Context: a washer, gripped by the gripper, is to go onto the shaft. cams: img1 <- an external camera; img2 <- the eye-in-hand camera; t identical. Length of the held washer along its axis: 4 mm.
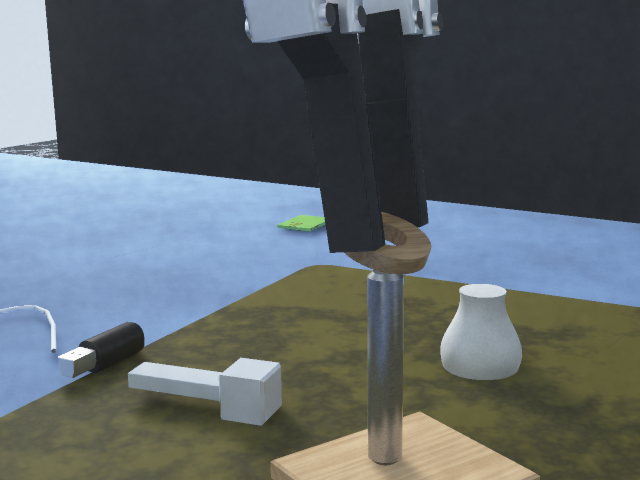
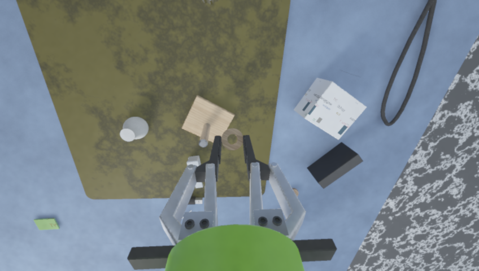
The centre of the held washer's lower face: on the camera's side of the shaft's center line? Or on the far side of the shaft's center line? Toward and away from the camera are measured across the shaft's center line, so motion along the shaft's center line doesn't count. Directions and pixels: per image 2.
camera's side
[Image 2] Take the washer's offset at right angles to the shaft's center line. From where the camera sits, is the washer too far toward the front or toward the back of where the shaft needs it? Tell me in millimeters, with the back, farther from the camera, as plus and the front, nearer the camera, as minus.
-15.4 mm
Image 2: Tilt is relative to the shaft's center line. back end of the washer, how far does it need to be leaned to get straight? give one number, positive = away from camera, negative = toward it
+21°
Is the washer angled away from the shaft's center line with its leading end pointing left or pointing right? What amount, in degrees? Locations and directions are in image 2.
3° left
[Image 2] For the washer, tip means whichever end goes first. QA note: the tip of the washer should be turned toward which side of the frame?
Right
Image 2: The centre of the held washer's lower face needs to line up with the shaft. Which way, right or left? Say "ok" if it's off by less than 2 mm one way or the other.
left
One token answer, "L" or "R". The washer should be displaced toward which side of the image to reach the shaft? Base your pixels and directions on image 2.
L
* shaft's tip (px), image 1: (385, 271)
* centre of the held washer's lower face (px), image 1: (380, 248)
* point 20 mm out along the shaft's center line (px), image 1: (385, 200)
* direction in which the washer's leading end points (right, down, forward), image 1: [-0.25, 0.85, 0.46]
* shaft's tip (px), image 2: (203, 143)
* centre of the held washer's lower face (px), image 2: (232, 139)
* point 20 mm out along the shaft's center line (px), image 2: (201, 152)
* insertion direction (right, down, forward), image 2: [-0.08, -0.40, 0.91]
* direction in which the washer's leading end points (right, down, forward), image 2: [-0.17, -0.05, 0.98]
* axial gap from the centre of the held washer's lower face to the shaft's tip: 15.5 mm
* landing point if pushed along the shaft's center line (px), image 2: (231, 133)
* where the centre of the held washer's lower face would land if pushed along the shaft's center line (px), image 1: (380, 311)
